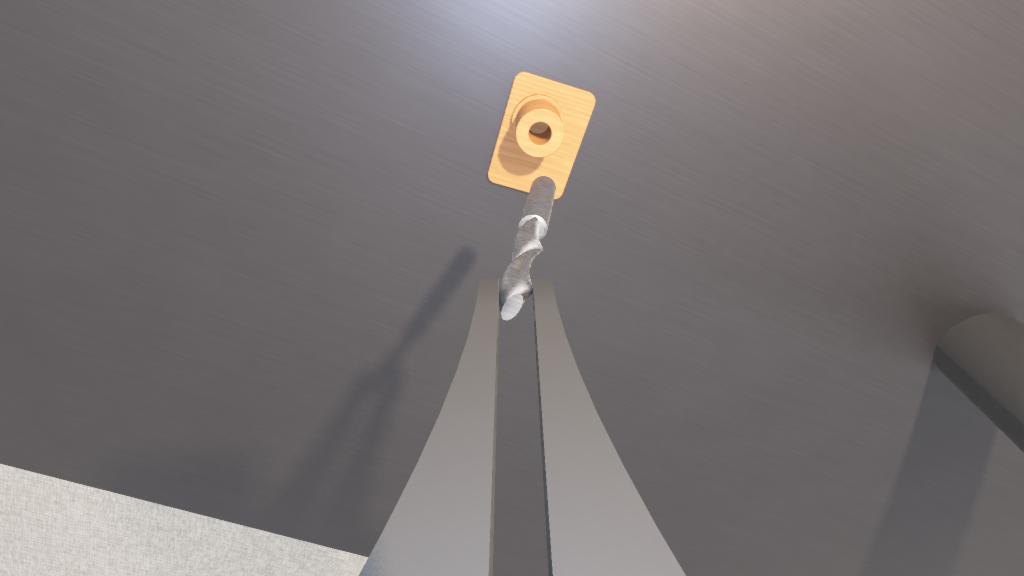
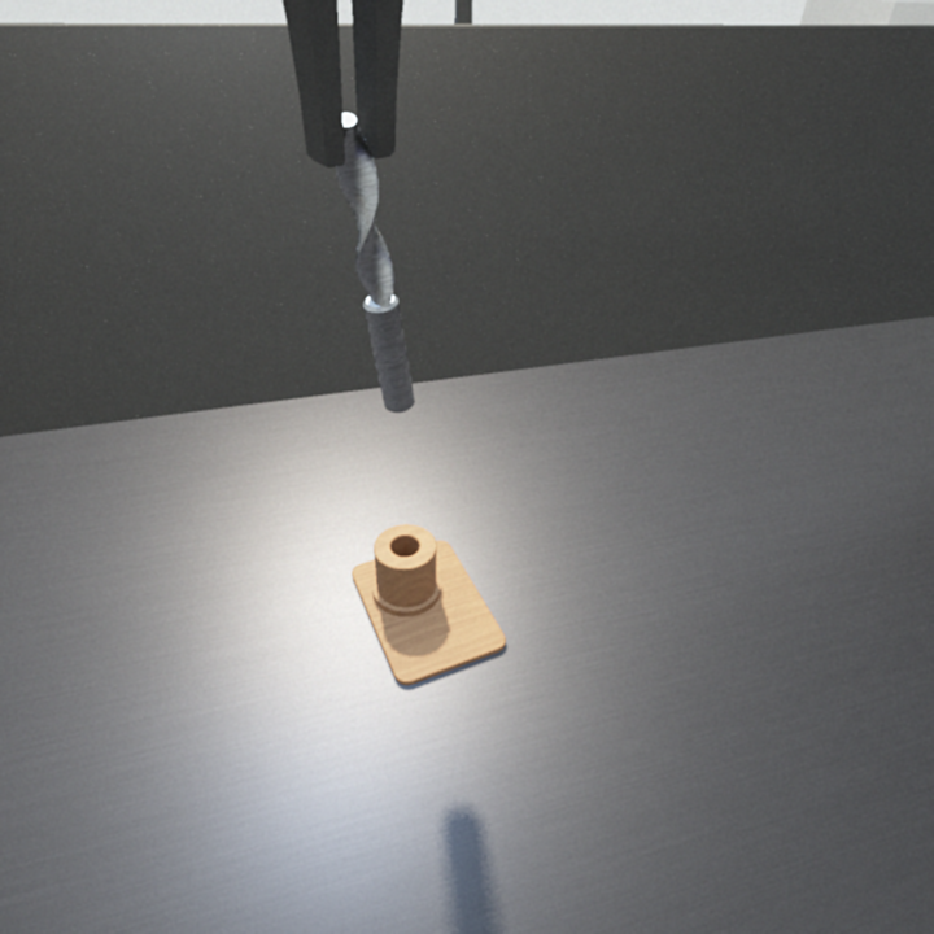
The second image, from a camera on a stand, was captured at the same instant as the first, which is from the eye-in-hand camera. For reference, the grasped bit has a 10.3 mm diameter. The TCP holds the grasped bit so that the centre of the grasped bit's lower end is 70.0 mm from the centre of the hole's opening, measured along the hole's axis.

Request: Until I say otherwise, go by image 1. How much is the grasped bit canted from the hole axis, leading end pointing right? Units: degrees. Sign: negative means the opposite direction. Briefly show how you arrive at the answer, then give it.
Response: Leading end at (543, 187)
50 mm back along its center line: (529, 242)
If it were straight, that would be at (551, 240)
The difference has a component of 22.2 px left
At about 2.98 px/mm, that's 22.2 / 2.98 = 7.4 mm
Its back end leans asin(7.4 / 50) = 9° that way, so its leading end points right
So: 9
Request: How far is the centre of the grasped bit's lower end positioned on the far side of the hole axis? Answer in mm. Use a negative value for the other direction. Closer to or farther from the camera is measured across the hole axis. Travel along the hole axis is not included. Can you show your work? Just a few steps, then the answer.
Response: Image 1: leading end at (543, 187), hole at (540, 134)
Image 2: leading end at (399, 404), hole at (405, 545)
Let g be the gap along the axis, d the offset away from image 1's camera, and s the offset to the right in image 1
s ≈ -1.9 mm
In image 1 it looks 21.1 mm out along the axis: 0.27 g + 0.96 d + 0.01 s = 21.1
In image 2 it looks 46.7 mm out along the axis: 0.7 g - 0.5 d + 0.51 s = 46.7
Solving: g = 69.8 mm, d = 2.4 mm
So: 2.4
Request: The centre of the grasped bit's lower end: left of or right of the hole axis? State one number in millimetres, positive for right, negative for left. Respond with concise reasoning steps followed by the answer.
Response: Leading end at (543, 187), hole at (540, 134)
Gap along the axis ≈ 70.0 mm
Pushed straight in, it lands at (537, 138)
Its miss has a component of 3.7 px left
Scale that way ≈ 1.92 px/mm
Offset = 3.7 / 1.92 = 1.9 mm
So: -1.9
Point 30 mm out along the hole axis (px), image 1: (542, 151)
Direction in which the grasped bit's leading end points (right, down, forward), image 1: [0.15, -0.53, 0.83]
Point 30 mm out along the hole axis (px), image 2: (402, 489)
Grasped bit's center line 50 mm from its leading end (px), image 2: (374, 268)
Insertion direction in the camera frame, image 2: [-0.03, 0.78, 0.63]
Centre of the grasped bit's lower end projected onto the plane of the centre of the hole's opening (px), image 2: (405, 550)
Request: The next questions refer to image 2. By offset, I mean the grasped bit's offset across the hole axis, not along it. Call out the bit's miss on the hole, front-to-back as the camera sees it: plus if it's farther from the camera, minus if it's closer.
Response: -2.9 mm
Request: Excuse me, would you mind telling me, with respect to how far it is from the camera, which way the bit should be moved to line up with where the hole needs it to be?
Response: Farther from the camera
